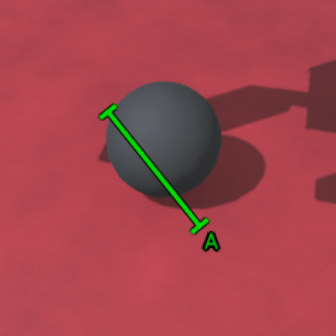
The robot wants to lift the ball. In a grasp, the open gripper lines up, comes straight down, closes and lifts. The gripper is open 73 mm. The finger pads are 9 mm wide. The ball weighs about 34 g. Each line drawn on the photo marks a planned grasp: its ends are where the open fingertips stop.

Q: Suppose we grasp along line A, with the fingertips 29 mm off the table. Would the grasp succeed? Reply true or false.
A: false
